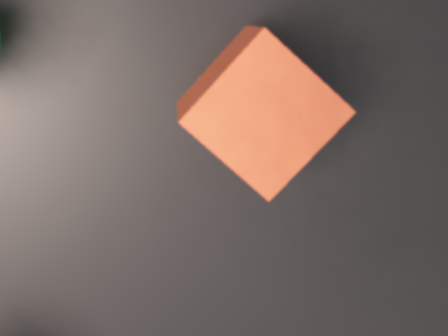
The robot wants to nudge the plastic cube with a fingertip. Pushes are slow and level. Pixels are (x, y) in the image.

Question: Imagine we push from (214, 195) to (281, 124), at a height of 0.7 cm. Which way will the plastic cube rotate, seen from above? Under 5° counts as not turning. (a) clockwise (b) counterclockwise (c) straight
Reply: b
